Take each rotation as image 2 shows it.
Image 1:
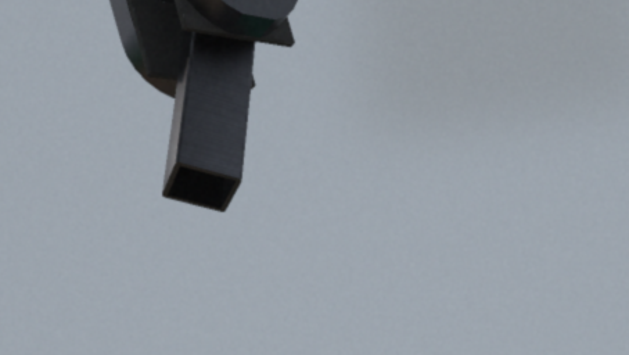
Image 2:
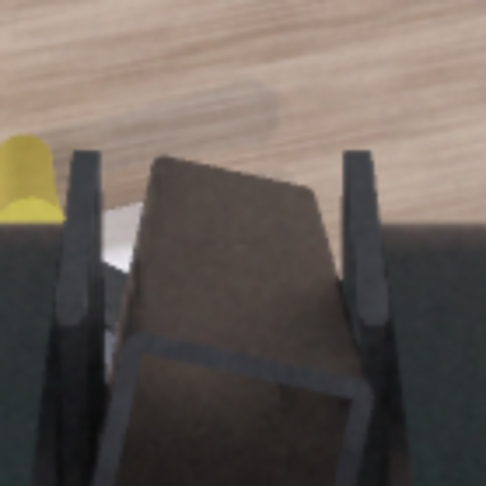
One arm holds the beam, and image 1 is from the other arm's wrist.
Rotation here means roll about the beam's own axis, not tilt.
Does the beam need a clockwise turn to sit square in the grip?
No
